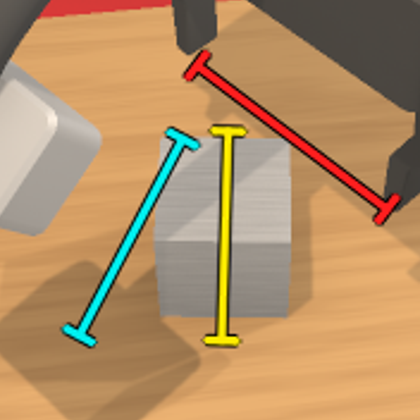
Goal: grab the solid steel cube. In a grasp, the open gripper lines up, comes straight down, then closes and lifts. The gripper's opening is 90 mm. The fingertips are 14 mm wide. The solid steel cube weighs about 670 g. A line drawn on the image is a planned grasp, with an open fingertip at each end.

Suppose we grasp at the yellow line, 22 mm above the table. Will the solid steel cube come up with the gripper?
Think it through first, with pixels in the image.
Open fingertips: [221, 340] and [228, 131]
Way in: clear.
The fingers overlap it by 22 mm from their tips.
Width at the pads: 44 mm
Once gripped, the pads press on it head-on.
Weight: about 670 g
Center of mass: [224, 228], 1 mm horizontally from the middle of where it's gripped
The pads can hold that.
Answer: Yes.
